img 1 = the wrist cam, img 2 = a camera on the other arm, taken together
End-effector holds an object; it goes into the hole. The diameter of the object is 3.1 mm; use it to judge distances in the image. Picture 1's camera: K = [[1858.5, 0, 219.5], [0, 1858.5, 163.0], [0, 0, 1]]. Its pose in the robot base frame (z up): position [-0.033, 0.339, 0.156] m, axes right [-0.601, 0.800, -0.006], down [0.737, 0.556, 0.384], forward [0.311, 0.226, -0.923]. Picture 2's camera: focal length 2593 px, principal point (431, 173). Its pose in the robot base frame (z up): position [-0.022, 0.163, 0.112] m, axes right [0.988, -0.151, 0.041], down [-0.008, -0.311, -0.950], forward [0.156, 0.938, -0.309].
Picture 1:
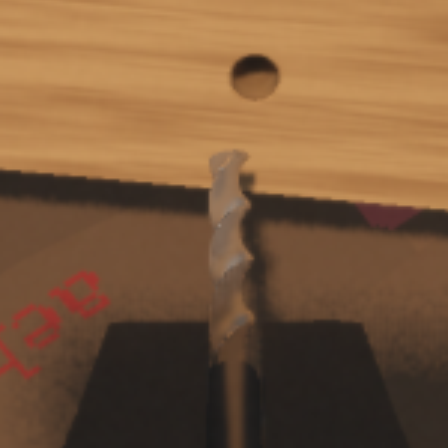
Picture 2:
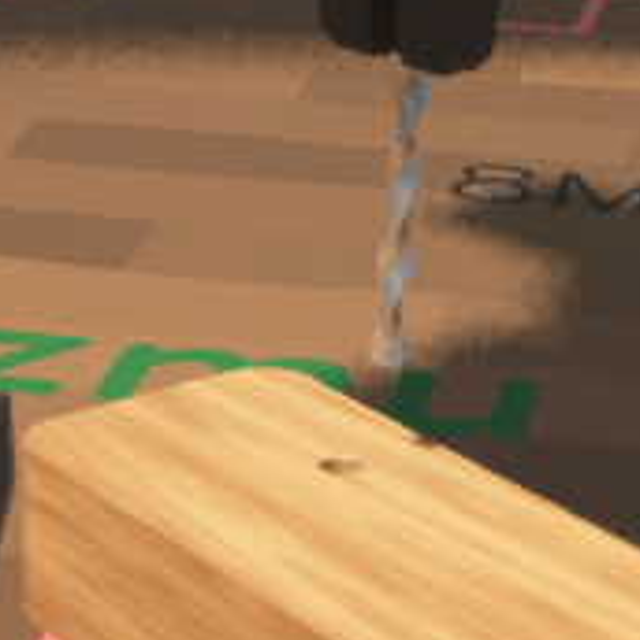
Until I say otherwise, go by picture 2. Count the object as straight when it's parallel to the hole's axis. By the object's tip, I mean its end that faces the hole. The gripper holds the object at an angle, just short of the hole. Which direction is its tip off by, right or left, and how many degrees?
Left, 3 degrees

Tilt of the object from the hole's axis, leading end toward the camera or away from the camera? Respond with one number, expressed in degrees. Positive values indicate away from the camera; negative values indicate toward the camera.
-4

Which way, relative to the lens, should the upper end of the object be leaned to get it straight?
Toward the lens

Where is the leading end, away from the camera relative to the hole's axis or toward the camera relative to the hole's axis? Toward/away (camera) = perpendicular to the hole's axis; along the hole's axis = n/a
away

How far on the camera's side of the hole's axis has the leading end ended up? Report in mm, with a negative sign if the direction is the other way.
-1
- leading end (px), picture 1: (228, 158)
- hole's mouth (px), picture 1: (254, 79)
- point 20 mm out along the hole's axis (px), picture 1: (258, 177)
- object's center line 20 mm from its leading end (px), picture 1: (231, 296)
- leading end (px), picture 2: (385, 364)
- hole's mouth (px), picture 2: (342, 464)
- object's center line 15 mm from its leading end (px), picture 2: (400, 199)
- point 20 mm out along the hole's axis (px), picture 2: (349, 252)
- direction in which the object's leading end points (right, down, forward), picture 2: [-0.09, 0.97, 0.25]
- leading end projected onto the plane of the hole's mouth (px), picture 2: (382, 462)
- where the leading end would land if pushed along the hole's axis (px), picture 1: (229, 113)

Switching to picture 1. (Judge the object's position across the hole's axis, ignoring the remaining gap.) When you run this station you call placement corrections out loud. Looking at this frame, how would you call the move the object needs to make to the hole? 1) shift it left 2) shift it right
2

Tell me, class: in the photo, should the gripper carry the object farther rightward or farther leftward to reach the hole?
It should carry it farther rightward.

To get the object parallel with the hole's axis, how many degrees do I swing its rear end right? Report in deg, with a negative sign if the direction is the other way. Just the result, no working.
-1
